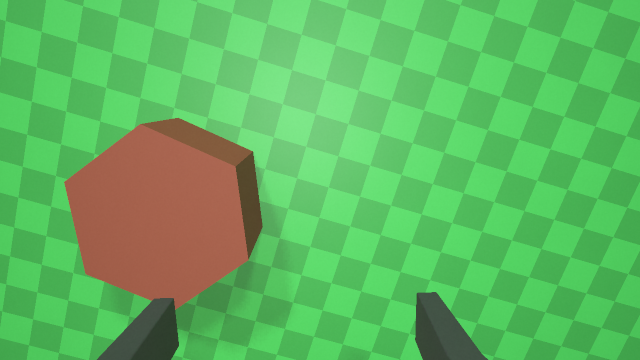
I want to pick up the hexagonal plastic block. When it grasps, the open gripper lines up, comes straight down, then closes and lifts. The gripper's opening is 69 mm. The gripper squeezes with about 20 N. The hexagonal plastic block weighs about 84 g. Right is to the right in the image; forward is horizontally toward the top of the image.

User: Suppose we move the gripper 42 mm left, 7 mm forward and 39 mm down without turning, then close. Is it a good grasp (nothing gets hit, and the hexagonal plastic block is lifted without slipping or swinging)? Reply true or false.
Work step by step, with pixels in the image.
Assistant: Open fingertips: (101, 249) and (282, 244)
Their height above the table: 18 mm
Way in: clear.
The fingers overlap it by 17 mm from their tips.
Width at the pads: 56 mm
Once gripped, the pads press on it head-on.
Weight: about 84 g
Center of mass: (176, 207), 16 mm horizontally from the middle of where it's gripped
The pads can hold that.
Answer: true

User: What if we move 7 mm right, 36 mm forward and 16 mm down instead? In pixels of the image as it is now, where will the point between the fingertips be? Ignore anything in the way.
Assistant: (319, 185)

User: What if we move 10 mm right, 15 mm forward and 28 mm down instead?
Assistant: (328, 237)

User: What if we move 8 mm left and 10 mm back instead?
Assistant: (269, 350)

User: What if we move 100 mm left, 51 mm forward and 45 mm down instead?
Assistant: (31, 128)

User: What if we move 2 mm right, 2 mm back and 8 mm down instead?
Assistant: (305, 312)

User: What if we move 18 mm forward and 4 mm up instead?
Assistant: (294, 268)
